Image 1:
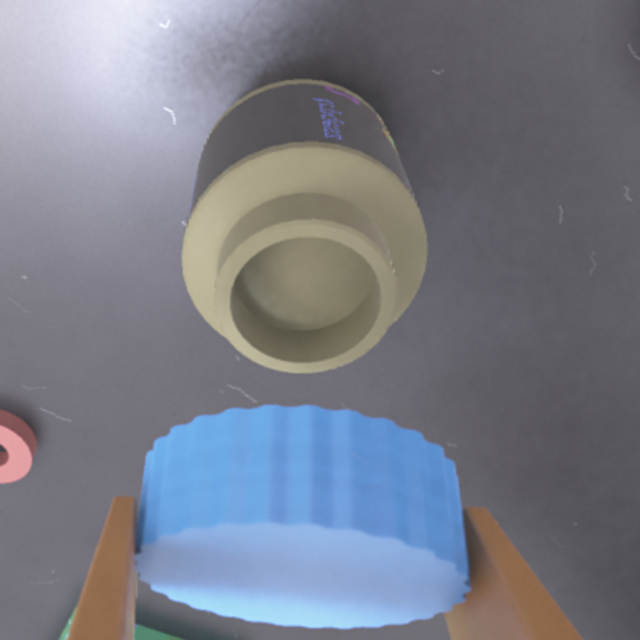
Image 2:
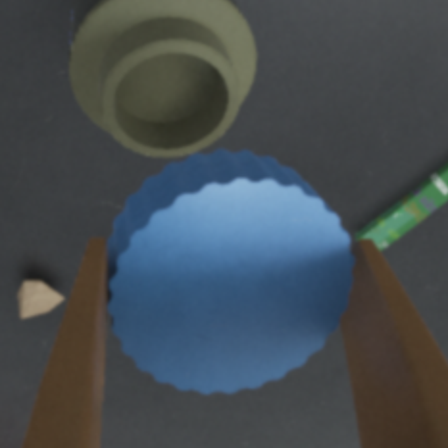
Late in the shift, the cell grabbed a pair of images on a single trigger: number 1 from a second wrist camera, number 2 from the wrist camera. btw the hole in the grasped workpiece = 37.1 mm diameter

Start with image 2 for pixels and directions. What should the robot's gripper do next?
Tilt the grasped workpiece's tail end 4.8° to the left and 19.9° further from the camera, pivoting on its leading end. Move the grasped workpiece 3 mm to the left and 2 mm nearer to the camera. Then guide it straight on.
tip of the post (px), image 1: (304, 303)
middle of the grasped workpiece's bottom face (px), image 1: (295, 480)
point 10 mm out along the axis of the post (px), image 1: (306, 332)
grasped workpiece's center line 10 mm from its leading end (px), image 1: (294, 549)
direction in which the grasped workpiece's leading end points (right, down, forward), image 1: [0.12, -0.82, 0.56]
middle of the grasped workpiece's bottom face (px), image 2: (219, 256)
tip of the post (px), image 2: (171, 103)
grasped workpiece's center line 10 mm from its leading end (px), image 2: (230, 283)
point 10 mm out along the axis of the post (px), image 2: (176, 127)
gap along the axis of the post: 49 mm
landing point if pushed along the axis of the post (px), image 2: (184, 106)
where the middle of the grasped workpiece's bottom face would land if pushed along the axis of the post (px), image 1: (287, 297)
